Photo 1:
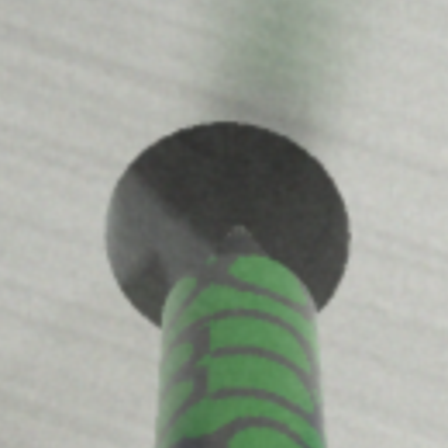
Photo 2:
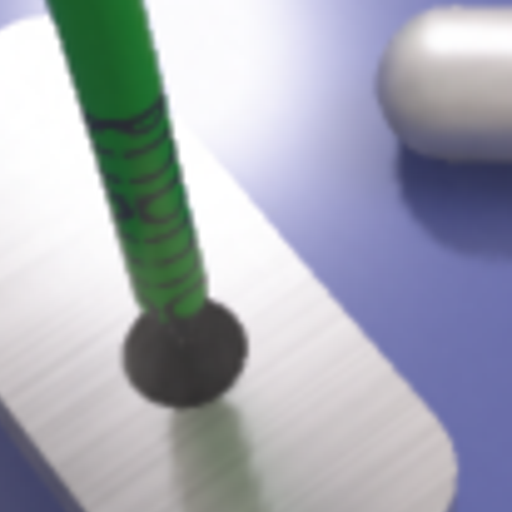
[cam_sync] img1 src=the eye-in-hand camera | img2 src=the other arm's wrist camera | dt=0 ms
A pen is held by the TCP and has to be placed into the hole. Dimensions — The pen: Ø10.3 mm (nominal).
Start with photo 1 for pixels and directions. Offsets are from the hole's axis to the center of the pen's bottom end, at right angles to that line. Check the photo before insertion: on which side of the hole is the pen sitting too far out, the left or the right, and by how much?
The right, 0.8 mm
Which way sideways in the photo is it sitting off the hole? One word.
right
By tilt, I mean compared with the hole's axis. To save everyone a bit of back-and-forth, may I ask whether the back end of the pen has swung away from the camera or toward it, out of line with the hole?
Toward
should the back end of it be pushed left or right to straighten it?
left
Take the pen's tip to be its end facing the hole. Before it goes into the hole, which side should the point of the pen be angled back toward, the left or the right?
It should be angled back toward the right.
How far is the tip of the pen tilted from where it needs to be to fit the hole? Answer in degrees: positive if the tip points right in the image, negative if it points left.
-2.5°
